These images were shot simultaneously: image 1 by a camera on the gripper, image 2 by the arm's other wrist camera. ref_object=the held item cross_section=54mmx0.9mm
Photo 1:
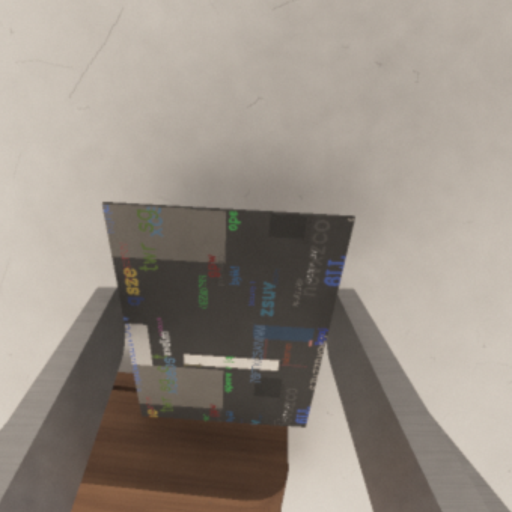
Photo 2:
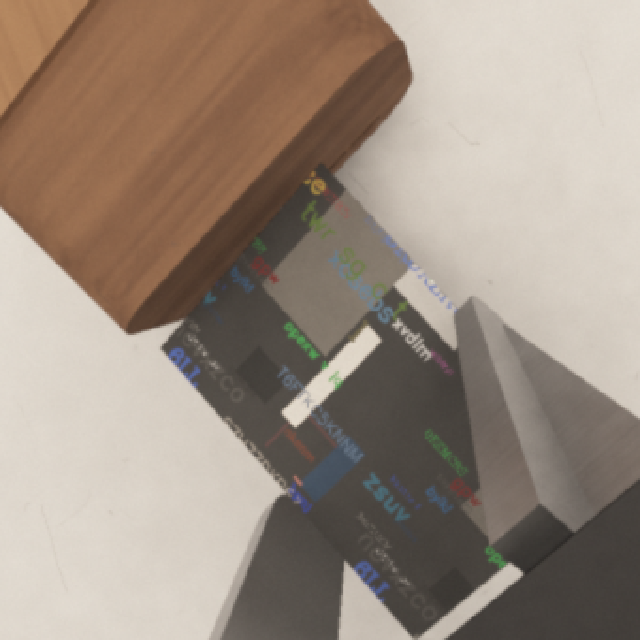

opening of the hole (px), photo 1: (186, 395)
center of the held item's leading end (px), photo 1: (223, 420)
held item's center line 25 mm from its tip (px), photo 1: (224, 376)
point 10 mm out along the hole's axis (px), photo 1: (187, 373)
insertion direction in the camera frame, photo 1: [-0.07, 0.81, 0.59]
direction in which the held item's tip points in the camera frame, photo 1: [-0.01, 0.65, 0.76]
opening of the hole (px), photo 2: (290, 210)
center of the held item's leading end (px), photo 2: (237, 259)
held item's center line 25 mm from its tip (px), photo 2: (313, 344)
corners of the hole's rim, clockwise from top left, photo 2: (378, 115), (379, 117), (210, 295), (207, 296)
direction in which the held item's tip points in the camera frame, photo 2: [-0.66, -0.74, 0.09]
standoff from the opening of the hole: 1.1 mm
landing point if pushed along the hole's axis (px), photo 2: (233, 255)
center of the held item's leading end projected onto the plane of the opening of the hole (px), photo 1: (223, 423)
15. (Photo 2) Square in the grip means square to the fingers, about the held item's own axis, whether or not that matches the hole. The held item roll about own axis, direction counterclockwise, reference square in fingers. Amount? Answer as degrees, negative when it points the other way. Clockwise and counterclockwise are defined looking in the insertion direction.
-4
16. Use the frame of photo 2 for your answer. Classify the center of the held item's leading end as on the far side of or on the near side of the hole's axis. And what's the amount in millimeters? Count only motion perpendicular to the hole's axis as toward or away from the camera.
8.8 mm to the near side
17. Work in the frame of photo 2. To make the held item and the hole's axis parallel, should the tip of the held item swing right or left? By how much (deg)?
1° left
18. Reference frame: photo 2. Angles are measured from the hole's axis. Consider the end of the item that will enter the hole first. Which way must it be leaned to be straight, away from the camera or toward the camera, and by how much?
Toward the camera, 14°
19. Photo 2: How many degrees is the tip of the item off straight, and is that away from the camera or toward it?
14°, away from the camera
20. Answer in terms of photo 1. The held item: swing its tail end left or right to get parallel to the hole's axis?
right
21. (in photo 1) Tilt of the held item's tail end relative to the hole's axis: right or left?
left
